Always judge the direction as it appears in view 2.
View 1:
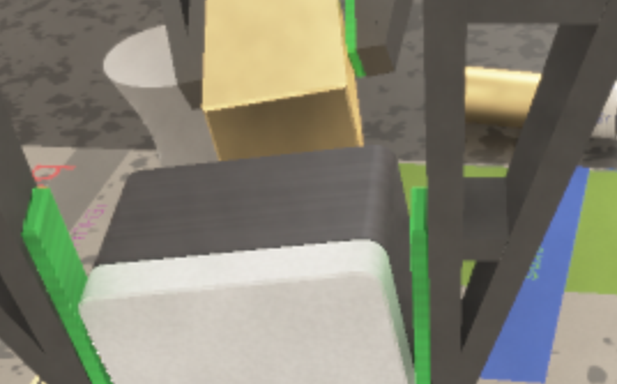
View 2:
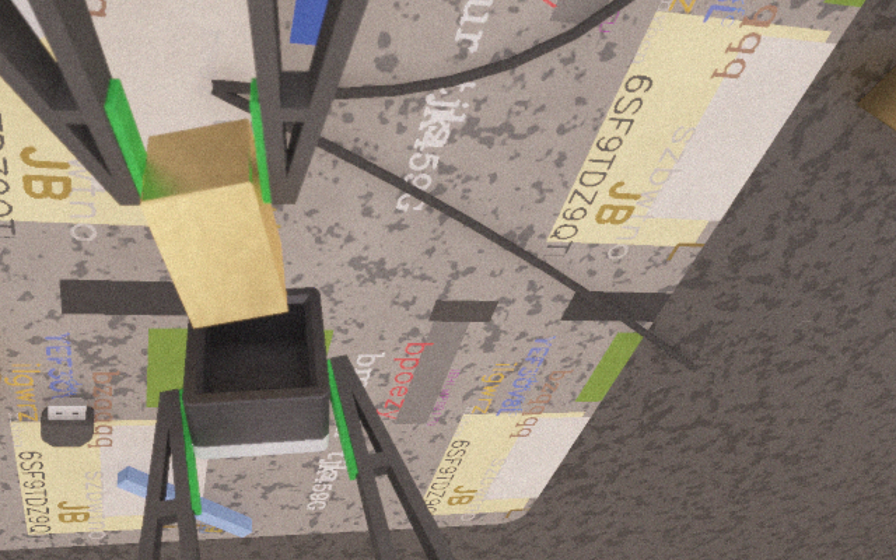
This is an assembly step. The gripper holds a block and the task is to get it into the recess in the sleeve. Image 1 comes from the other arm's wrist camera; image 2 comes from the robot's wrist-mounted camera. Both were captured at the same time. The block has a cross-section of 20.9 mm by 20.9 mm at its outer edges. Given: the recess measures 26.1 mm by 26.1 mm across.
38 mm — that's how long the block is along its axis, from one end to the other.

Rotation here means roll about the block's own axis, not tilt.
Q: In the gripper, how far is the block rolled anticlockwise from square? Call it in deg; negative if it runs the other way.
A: 6.0
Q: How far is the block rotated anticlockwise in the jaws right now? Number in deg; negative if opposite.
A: 6.0
